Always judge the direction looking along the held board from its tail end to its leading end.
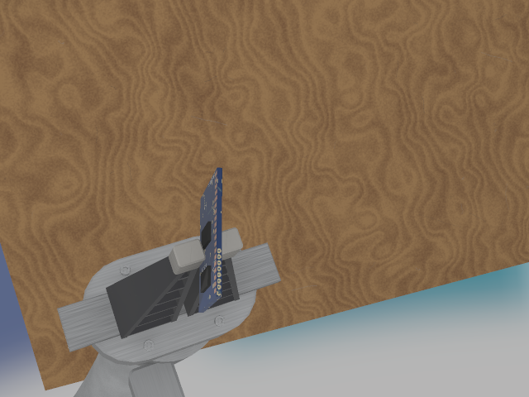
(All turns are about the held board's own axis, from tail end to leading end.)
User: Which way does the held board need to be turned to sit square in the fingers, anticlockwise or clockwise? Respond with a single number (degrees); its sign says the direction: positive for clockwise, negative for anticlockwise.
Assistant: 19
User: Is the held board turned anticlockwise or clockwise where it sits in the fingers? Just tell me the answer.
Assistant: anticlockwise
